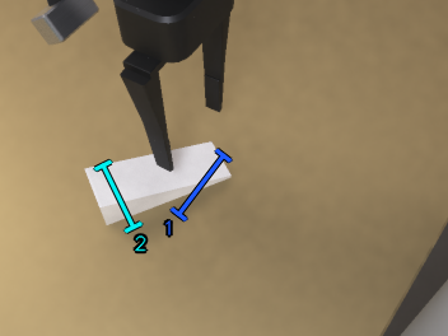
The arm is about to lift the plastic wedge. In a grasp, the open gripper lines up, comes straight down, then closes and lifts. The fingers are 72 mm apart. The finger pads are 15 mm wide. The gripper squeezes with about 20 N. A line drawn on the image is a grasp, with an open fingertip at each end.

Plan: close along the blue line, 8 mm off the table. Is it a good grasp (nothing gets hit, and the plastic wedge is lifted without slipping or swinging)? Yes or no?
No
